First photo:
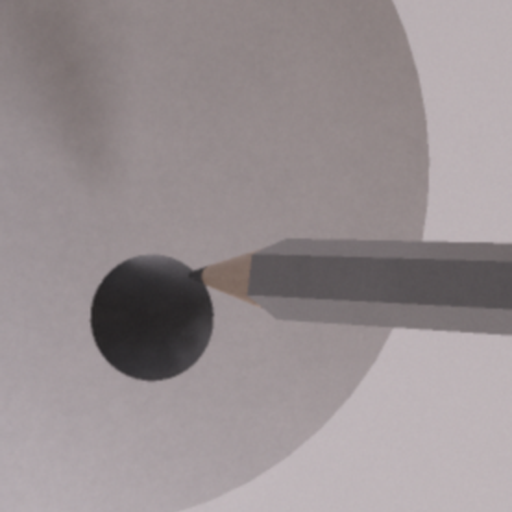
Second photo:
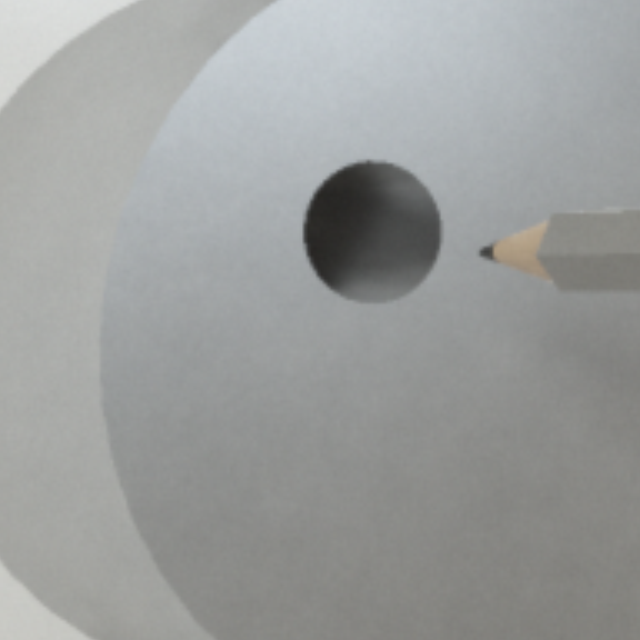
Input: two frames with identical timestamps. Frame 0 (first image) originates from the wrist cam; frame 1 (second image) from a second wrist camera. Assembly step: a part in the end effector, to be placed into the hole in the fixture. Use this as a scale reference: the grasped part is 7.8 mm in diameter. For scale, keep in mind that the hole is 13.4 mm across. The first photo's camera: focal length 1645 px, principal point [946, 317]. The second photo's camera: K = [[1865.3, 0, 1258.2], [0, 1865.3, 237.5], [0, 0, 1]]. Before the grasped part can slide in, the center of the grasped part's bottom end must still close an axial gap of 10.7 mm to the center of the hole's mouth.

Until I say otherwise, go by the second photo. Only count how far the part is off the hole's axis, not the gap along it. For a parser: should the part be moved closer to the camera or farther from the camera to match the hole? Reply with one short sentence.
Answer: It should be moved closer to the camera.
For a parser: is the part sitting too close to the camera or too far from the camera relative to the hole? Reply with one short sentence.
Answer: It is too far from the camera.
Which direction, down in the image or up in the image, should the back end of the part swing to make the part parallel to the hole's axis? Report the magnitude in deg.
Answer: Down, 1 deg
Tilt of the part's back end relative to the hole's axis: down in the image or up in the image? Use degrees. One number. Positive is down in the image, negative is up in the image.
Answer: -1
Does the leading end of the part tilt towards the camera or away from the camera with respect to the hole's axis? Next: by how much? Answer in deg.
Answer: Away, 2 deg
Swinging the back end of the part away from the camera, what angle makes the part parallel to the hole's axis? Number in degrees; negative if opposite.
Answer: +2
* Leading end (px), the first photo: [191, 275]
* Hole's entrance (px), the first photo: [153, 317]
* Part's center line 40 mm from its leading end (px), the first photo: [451, 286]
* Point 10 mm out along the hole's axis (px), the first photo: [206, 317]
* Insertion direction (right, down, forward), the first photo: [-0.81, 0.00, 0.58]
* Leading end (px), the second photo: [482, 252]
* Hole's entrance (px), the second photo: [374, 232]
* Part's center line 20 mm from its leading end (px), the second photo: [607, 249]
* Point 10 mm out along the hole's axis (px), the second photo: [434, 232]
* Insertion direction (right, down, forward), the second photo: [-0.81, 0.00, 0.58]
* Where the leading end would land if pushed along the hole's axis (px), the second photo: [418, 252]
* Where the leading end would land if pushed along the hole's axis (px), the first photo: [135, 276]
